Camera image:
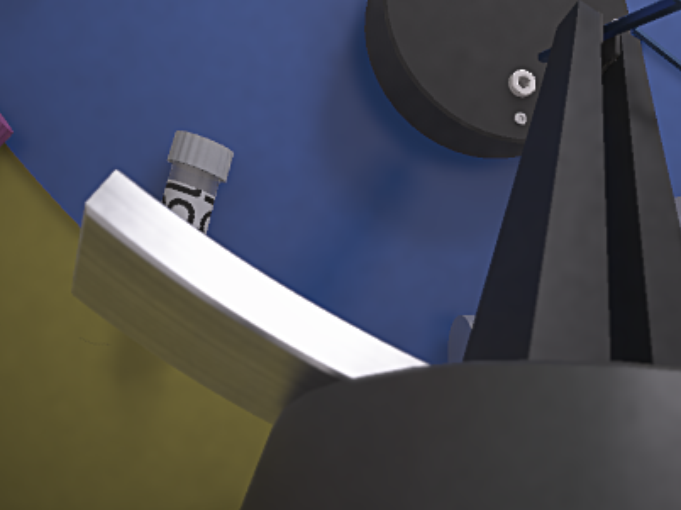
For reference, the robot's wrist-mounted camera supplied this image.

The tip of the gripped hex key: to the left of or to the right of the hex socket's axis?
left
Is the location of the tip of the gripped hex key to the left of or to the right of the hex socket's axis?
left
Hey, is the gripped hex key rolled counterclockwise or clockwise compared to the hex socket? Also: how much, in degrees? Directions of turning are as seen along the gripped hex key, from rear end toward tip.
Hard to tell from this view: somewhere between 13° counterclockwise and 50° counterclockwise. A closer look or another angle would help.
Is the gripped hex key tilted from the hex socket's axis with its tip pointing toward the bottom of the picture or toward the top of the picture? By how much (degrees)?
11° up
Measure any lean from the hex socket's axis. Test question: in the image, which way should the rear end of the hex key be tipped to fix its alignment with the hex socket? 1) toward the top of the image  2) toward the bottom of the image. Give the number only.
1
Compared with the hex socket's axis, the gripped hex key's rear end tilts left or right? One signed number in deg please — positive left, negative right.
3
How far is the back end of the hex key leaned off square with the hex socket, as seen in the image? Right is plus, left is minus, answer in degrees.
-3°
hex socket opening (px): (524, 82)
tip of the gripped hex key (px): (543, 57)
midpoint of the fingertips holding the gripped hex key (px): (598, 30)
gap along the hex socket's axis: 26.1 mm
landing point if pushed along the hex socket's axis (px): (508, 82)
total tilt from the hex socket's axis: 11°
